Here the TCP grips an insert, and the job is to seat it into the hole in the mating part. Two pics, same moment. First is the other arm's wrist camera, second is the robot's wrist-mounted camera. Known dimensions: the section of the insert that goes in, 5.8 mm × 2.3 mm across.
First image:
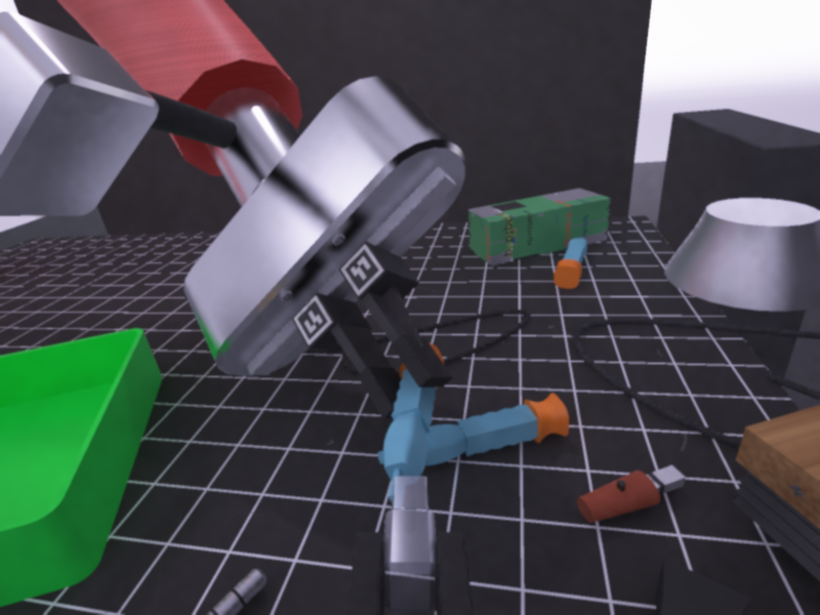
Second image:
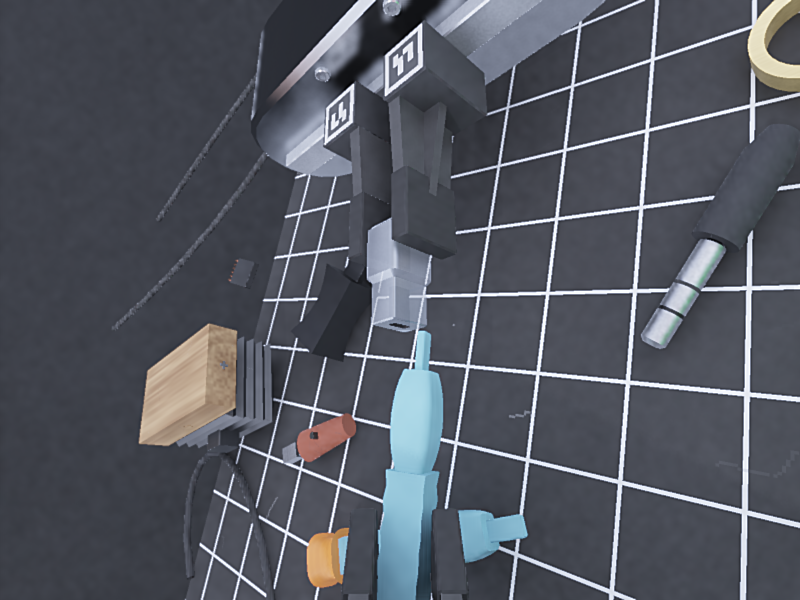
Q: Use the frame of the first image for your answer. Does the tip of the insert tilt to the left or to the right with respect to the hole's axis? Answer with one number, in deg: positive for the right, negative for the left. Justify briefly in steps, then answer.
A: Tip at (395, 502)
50 mm back along its center line: (415, 400)
If it were straight, that would be at (398, 401)
The difference has a component of 16.7 px to the right
At about 2.59 px/mm, that's 16.7 / 2.59 = 6.4 mm
Its back end leans asin(6.4 / 50) = 7° that way, so its tip points to the left
Answer: -7

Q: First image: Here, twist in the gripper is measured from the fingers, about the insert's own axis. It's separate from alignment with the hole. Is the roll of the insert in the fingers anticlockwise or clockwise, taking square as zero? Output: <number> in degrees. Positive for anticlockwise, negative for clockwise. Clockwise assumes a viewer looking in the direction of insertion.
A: 22

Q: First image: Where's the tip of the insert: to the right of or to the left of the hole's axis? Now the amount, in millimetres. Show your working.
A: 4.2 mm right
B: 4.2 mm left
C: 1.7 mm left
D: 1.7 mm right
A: Tip at (395, 502), hole at (409, 492)
Gap along the axis ≈ 1.8 mm
Pushed straight in, it lands at (394, 507)
Its miss has a component of 14.8 px to the left
Scale that way ≈ 3.51 px/mm
Offset = 14.8 / 3.51 = 4.2 mm
Answer: B

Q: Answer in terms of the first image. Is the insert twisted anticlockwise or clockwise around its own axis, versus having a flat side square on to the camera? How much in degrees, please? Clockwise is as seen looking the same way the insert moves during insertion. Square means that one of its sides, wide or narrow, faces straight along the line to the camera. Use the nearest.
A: 34° clockwise

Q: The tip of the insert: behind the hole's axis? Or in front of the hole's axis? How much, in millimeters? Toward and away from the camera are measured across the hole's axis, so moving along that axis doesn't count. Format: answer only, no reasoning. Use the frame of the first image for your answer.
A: 5.5 mm behind

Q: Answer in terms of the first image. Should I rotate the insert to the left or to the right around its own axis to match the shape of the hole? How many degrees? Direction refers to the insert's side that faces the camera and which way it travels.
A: 24° right

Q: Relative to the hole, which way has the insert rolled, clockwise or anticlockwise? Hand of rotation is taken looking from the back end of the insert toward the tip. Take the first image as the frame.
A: Clockwise

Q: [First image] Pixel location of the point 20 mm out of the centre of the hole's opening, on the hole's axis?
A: (409, 445)

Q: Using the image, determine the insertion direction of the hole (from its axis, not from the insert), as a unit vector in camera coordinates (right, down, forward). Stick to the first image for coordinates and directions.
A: [0.00, 0.41, -0.91]

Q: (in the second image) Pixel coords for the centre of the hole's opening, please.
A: (399, 325)

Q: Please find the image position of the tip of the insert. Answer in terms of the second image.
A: (424, 332)

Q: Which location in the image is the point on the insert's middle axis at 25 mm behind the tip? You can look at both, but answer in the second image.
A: (417, 426)

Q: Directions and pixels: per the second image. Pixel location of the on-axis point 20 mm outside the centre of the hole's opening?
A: (399, 399)

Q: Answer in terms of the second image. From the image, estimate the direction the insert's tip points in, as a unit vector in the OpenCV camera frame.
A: [0.09, -0.97, 0.23]

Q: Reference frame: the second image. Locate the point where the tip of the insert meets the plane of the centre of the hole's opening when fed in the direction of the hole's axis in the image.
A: (424, 326)

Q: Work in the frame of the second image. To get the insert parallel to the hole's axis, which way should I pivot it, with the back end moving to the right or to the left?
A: Right

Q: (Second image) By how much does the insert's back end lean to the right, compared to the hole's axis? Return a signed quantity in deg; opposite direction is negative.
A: -6
